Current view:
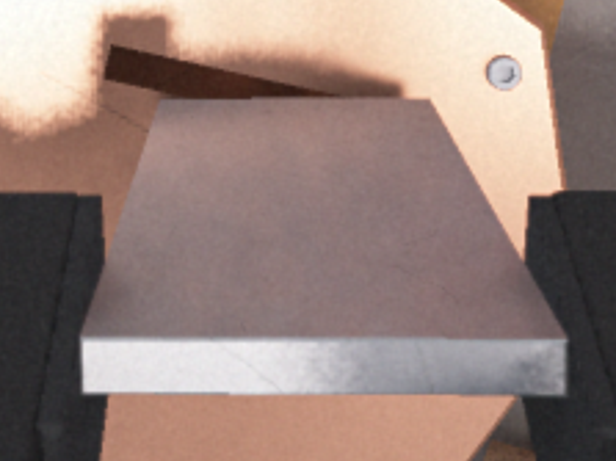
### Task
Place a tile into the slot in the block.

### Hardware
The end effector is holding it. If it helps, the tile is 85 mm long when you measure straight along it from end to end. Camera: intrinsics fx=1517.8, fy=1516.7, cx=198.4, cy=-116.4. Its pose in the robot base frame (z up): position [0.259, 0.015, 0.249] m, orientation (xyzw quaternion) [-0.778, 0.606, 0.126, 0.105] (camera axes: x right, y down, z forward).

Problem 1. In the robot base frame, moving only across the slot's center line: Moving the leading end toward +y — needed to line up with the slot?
yes
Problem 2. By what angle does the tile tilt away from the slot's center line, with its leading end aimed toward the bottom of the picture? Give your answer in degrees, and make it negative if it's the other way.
2
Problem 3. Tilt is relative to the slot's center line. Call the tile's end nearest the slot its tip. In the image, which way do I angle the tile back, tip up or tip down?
Tip up
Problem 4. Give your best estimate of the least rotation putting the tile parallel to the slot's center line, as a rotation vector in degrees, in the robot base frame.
[6, 0, 0]
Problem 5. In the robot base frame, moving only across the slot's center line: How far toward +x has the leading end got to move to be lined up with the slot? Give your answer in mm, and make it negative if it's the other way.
0.3
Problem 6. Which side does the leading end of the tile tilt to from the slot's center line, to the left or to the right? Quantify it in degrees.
right, 5 degrees
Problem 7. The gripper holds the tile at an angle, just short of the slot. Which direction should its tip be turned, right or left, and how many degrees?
Left, 5 degrees
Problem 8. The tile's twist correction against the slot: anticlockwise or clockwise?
The twist correction is clockwise.
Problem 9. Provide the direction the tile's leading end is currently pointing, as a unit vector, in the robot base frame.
[-0.01, 0.29, -0.96]
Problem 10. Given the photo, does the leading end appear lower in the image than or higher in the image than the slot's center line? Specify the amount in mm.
lower, 1.9 mm
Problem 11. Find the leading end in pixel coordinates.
(294, 113)
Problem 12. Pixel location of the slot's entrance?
(237, 91)
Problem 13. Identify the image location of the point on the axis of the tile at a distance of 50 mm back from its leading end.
(306, 225)
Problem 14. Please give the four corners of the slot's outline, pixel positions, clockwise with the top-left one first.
(110, 44), (371, 102), (362, 137), (102, 79)
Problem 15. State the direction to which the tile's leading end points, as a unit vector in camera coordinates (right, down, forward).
[0.04, -0.05, 1.00]
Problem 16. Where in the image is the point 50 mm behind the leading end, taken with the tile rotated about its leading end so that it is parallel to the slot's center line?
(358, 240)
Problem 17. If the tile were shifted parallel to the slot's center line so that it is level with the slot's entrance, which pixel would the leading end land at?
(290, 105)
